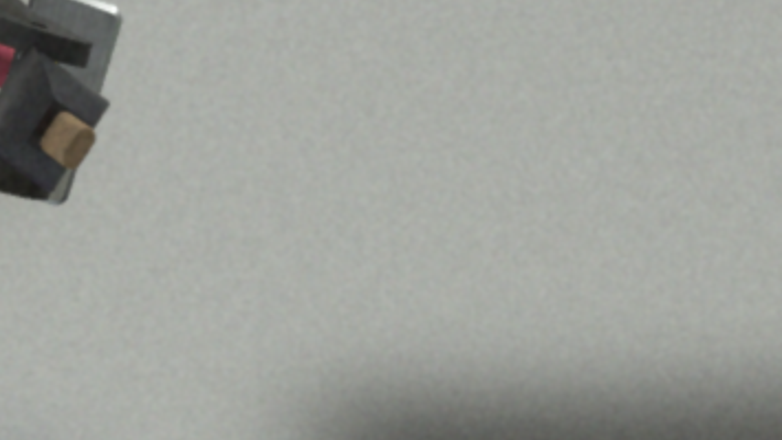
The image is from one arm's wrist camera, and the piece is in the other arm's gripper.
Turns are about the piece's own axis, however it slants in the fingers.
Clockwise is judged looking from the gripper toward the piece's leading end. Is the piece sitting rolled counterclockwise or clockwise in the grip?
counterclockwise
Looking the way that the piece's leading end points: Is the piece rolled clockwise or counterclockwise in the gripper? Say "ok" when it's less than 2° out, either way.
counterclockwise
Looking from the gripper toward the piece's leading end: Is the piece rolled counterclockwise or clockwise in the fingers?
counterclockwise
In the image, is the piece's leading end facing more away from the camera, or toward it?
toward
